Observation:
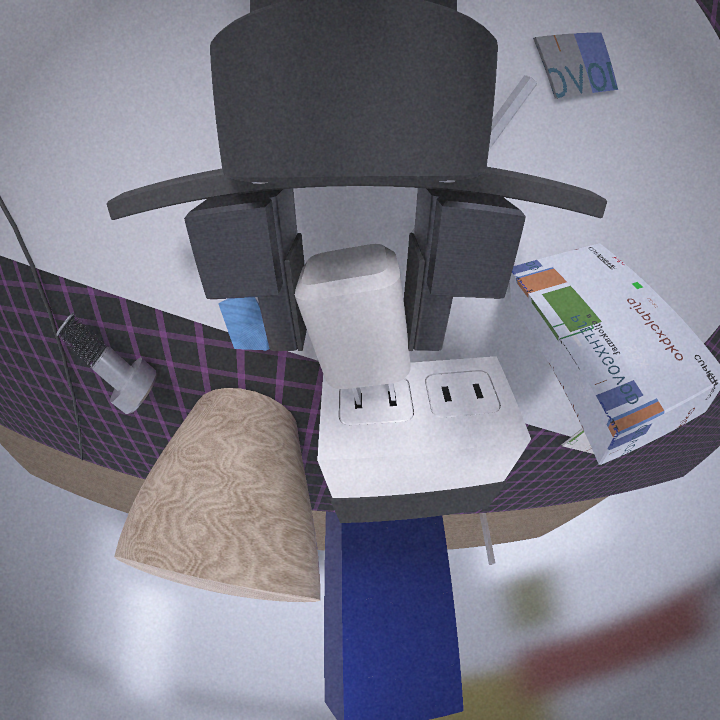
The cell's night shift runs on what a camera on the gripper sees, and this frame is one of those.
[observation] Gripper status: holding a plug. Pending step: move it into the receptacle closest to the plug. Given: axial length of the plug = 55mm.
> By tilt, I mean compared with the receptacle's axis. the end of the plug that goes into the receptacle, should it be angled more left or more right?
left
